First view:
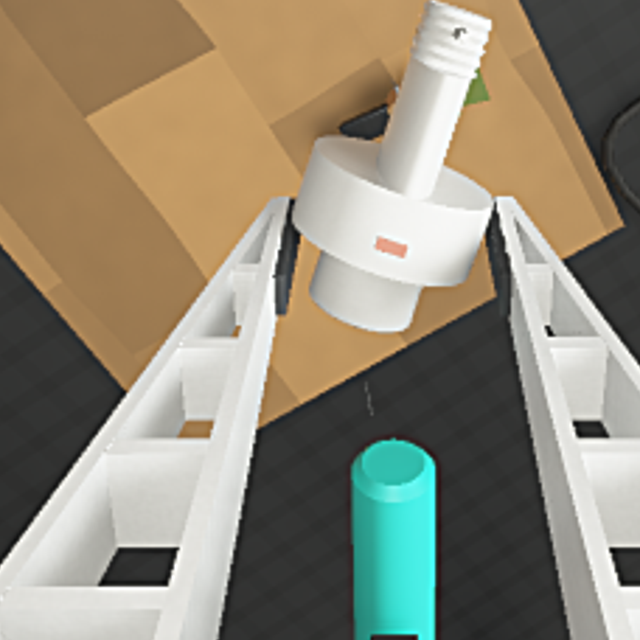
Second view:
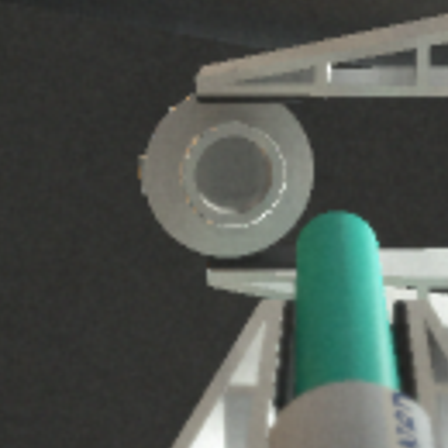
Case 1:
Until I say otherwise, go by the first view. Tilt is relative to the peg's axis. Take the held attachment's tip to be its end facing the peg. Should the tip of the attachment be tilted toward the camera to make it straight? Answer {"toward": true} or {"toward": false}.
{"toward": false}
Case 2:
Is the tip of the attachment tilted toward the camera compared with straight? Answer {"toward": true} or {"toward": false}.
{"toward": true}
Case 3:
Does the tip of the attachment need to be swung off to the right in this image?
Yes.
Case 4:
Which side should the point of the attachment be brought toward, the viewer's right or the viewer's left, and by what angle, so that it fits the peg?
The viewer's right, 18.8°
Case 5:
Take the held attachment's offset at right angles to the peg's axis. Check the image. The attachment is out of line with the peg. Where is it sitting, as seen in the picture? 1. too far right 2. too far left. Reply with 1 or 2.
2
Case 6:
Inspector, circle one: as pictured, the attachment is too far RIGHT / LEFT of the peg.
Left
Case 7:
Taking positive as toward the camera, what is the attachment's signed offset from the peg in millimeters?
-19.0 mm
